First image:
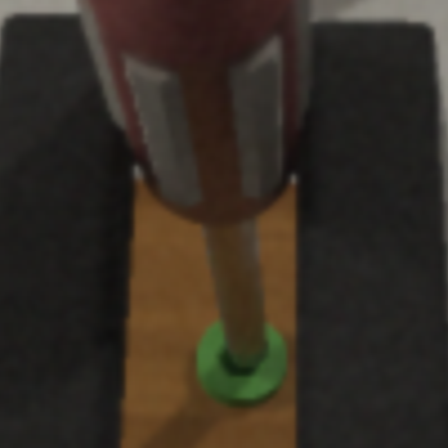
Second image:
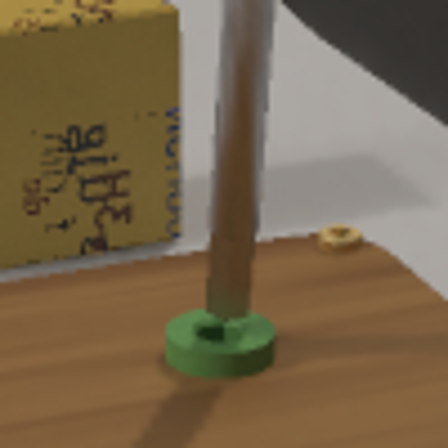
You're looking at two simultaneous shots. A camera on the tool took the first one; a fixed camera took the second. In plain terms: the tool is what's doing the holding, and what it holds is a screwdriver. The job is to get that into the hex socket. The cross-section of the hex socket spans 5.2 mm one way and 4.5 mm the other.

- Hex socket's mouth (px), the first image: [242, 356]
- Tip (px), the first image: [248, 350]
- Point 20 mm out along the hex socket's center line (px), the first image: [244, 282]
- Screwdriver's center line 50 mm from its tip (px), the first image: [233, 250]
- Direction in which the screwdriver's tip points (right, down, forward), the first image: [0.06, 0.34, 0.94]
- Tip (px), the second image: [227, 309]
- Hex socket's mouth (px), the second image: [220, 330]
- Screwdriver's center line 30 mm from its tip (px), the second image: [245, 50]
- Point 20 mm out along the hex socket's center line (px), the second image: [221, 139]
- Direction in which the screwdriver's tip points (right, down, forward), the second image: [-0.12, 0.76, 0.64]
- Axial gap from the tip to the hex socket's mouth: 2.2 mm
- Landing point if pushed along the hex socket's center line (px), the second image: [227, 329]
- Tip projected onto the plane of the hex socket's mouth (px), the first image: [247, 358]
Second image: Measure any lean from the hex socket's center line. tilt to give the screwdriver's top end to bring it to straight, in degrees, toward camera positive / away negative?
-13°
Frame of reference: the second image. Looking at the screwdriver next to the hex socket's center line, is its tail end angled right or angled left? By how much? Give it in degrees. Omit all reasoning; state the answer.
Right, 3°
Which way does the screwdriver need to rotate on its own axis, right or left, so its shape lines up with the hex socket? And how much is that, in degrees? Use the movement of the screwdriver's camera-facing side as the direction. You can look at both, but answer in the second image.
Hard to tell from this view: probably between 6° left and 22° right. I'd look again from closer, or from another side.
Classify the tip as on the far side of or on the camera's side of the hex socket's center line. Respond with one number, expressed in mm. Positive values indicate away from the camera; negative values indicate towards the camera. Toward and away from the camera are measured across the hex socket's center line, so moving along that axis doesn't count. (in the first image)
-0.2
